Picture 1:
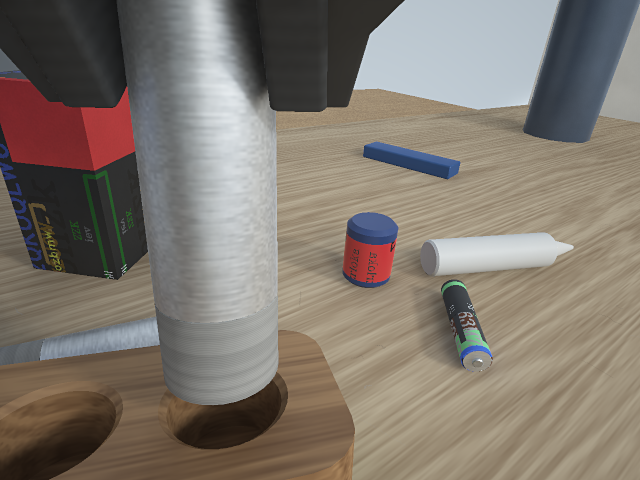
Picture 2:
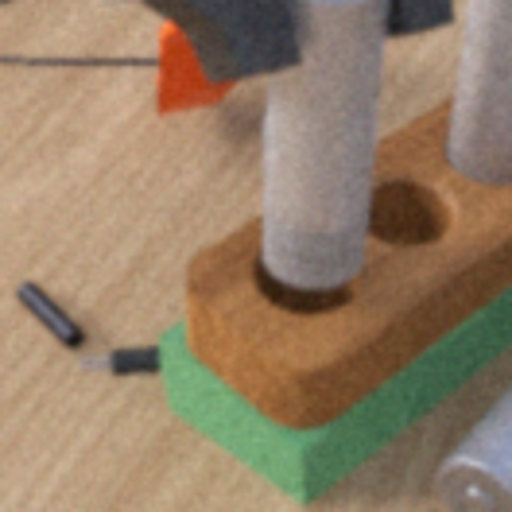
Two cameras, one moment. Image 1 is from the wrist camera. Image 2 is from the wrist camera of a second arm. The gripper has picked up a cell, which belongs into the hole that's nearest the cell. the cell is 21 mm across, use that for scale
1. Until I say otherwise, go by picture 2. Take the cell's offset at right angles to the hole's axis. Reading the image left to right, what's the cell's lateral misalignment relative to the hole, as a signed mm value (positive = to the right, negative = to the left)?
+0.7 mm

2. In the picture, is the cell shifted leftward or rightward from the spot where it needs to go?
It's shifted rightward.

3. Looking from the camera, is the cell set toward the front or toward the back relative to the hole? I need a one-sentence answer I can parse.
It is set toward the front.
